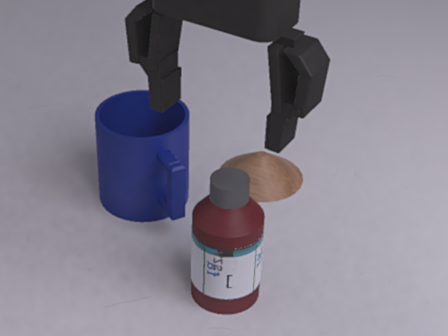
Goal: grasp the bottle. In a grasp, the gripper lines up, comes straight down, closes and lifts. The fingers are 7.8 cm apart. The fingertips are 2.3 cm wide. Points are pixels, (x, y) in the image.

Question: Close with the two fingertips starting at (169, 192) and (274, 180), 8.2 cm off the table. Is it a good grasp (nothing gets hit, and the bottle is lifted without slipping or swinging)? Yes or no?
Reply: No
